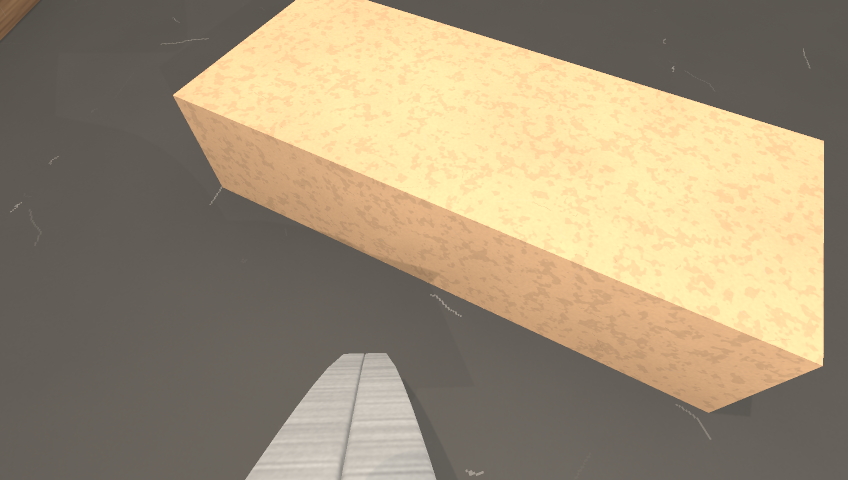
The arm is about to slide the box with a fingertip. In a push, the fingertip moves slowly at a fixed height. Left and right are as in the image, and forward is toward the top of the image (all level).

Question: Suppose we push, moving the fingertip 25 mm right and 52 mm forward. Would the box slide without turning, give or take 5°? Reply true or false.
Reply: true
